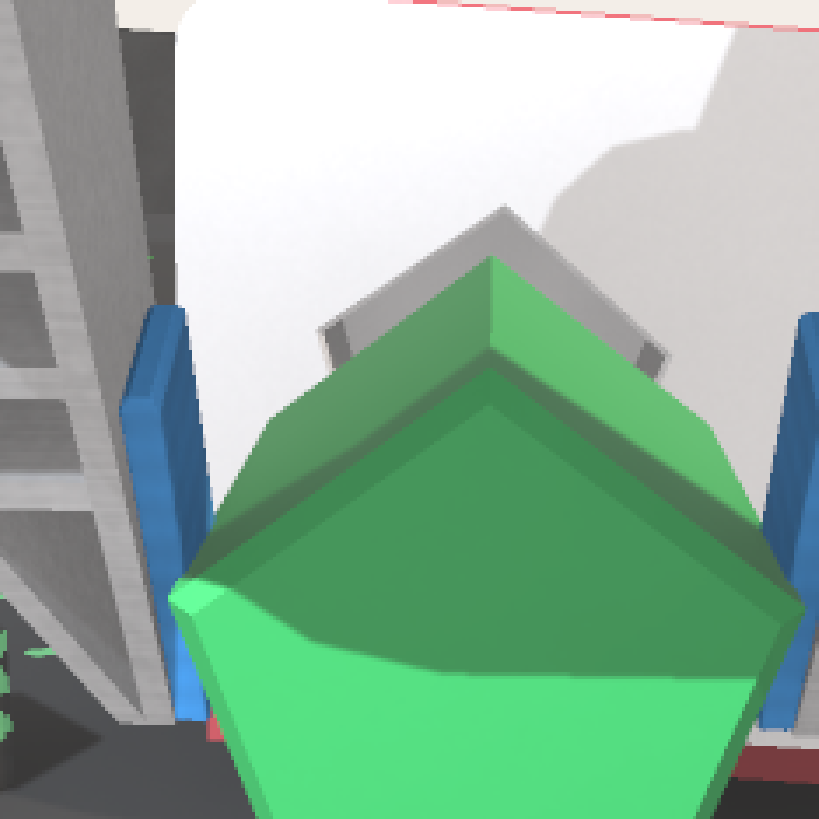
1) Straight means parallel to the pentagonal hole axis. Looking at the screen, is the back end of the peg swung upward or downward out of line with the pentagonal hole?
downward
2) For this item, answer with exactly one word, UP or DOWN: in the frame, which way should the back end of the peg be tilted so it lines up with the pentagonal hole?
UP
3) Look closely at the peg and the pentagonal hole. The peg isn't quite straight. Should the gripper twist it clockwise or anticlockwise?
clockwise
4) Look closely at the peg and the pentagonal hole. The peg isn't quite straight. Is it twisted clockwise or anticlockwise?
anticlockwise
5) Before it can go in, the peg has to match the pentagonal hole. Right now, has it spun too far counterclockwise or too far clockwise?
counterclockwise
